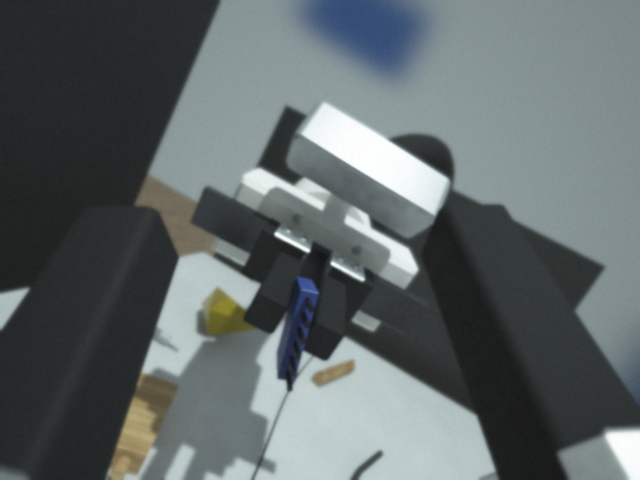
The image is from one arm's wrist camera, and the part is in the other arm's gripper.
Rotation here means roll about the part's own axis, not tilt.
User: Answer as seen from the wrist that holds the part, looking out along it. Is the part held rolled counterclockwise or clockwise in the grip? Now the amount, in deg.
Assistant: Clockwise, 13°
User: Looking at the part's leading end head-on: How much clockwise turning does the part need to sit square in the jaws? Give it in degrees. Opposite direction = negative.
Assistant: 13
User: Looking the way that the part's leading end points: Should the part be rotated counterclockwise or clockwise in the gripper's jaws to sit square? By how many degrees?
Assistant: Counterclockwise, 13°
